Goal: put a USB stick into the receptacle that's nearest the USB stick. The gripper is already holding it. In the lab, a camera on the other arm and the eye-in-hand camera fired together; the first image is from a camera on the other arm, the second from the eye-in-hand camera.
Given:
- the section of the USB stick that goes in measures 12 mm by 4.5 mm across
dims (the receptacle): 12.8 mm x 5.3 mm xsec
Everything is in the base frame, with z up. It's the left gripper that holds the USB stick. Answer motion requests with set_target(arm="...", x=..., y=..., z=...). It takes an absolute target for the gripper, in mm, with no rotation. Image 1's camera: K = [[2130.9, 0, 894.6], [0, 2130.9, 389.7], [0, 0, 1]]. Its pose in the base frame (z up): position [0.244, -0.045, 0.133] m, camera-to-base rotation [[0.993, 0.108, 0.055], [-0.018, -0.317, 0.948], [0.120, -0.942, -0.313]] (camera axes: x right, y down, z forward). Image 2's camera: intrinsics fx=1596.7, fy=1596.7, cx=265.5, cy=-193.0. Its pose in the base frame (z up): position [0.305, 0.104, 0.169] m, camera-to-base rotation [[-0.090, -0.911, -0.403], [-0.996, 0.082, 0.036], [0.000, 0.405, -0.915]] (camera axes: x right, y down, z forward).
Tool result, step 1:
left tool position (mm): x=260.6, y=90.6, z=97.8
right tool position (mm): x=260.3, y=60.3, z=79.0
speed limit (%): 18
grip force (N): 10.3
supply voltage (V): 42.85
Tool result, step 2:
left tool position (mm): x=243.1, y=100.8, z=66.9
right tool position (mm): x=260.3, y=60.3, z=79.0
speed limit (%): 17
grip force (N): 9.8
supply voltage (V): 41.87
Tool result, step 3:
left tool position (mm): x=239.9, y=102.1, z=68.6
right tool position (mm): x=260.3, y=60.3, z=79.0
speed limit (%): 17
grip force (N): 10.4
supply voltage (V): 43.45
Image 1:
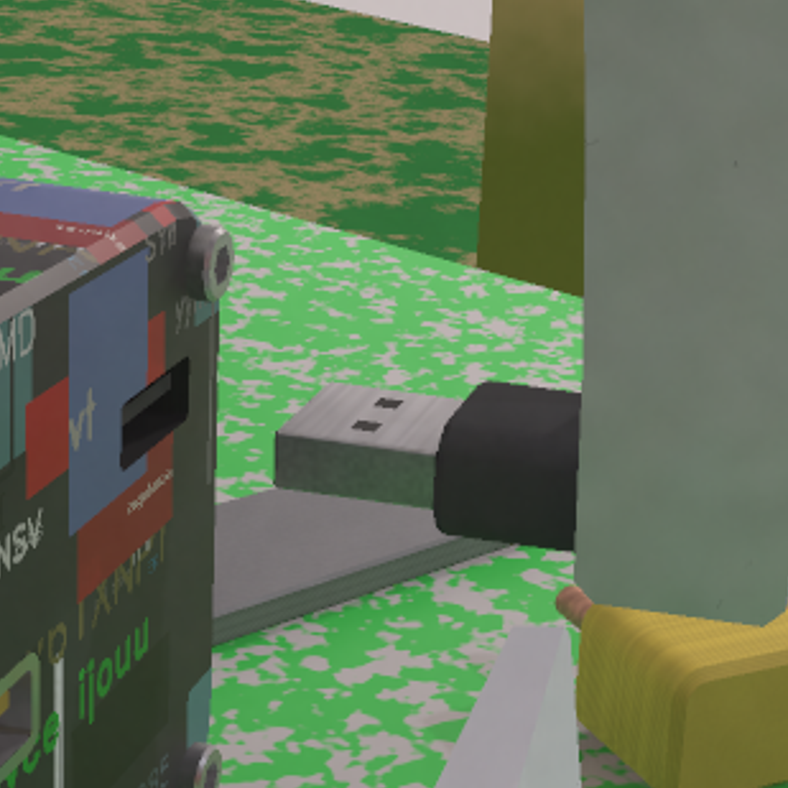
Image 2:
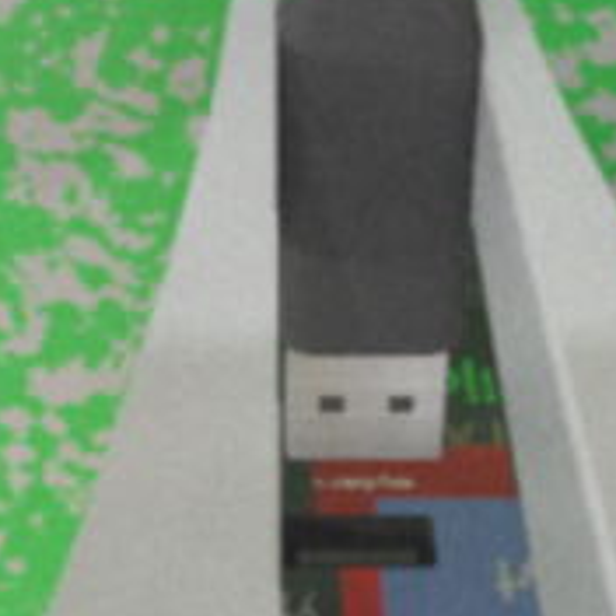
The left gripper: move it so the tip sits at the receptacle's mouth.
set_target(arm="left", x=228.9, y=103.3, z=68.5)

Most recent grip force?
10.4 N

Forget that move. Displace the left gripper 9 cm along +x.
set_target(arm="left", x=329.9, y=102.1, z=68.6)
